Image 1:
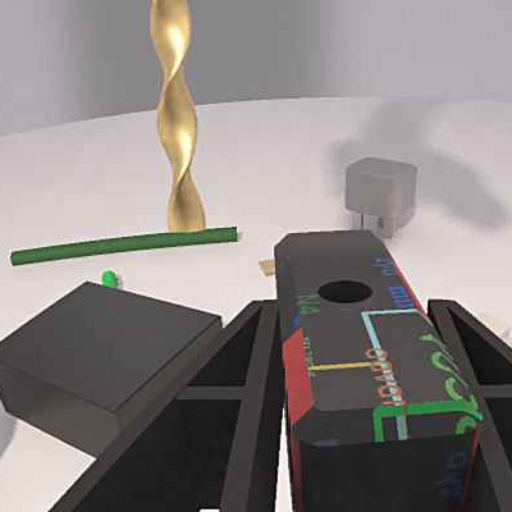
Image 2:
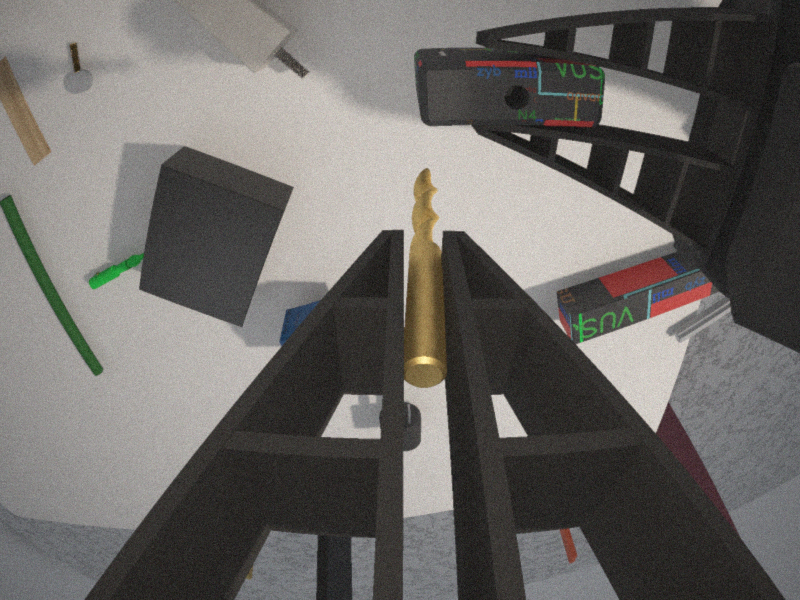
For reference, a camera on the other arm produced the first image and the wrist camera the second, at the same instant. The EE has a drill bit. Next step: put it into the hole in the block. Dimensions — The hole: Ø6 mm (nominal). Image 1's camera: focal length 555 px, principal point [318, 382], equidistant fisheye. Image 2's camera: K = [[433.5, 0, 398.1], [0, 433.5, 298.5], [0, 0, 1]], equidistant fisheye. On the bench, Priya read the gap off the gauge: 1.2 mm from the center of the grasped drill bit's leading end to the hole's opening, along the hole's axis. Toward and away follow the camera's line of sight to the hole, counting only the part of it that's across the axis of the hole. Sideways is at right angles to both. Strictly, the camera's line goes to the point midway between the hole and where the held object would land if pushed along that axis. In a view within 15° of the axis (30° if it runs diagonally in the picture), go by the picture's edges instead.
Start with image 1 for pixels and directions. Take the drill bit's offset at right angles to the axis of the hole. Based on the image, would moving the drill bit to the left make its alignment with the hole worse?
Yes
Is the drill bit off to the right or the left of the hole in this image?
The left
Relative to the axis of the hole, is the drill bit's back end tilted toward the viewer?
No
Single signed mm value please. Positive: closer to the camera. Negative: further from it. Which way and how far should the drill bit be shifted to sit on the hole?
22.7
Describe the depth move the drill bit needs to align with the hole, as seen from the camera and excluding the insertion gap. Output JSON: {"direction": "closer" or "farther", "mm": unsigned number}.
{"direction": "closer", "mm": 22.7}
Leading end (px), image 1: [187, 229]
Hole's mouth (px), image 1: [345, 291]
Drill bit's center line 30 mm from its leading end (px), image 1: [170, 20]
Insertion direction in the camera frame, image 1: [0.02, 0.83, 0.56]
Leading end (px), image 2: [425, 178]
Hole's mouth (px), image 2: [517, 97]
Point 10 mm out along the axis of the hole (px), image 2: [528, 106]
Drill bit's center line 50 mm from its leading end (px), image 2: [424, 306]
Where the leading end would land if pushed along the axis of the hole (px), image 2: [425, 176]
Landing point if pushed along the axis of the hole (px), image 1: [188, 237]
